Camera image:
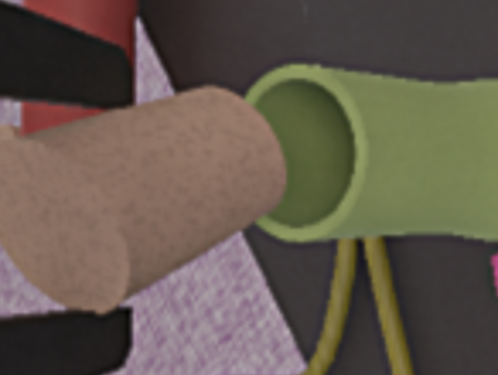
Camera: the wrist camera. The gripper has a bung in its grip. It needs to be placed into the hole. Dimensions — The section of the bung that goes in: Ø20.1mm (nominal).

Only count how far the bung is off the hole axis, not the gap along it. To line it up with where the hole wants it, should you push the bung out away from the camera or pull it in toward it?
Pull in

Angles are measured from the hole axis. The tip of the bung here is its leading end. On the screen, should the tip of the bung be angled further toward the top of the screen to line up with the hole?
No

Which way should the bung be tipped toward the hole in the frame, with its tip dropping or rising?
dropping
